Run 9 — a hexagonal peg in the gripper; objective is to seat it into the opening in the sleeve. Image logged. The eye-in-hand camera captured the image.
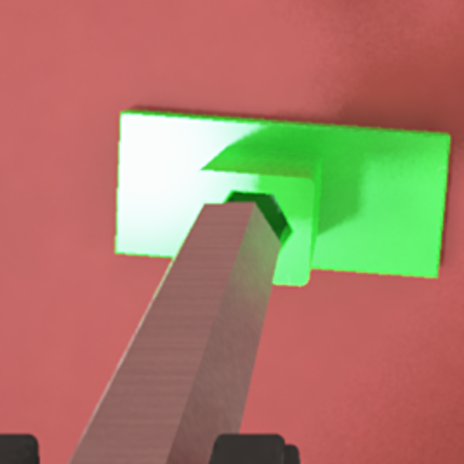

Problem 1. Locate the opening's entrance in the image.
[250, 228]
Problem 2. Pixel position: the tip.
[231, 243]
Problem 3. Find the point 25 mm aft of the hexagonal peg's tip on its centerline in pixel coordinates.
[210, 299]
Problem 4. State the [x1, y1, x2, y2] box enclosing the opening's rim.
[211, 191, 290, 265]
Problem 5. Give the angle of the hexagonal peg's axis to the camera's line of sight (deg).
24
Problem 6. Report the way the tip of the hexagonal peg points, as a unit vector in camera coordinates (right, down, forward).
[0.02, -0.28, 0.96]
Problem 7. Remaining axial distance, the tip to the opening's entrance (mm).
Hard to tell from nearly end-on: about 20 to 42 mm. A side view would settle it.
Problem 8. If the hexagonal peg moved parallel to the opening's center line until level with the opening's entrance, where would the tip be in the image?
[253, 206]
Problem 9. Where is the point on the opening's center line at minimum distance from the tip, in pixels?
[228, 269]
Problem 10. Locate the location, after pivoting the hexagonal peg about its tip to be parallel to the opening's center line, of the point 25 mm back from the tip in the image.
[209, 279]
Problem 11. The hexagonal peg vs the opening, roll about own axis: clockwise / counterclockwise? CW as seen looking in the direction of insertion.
Counterclockwise
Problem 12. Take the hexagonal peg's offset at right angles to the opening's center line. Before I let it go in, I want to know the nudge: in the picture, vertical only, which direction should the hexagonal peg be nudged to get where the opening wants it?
Down
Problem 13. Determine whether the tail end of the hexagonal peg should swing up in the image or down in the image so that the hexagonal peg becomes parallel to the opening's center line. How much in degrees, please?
8 degrees up
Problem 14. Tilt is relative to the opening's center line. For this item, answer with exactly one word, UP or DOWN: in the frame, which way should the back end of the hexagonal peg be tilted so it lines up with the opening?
UP
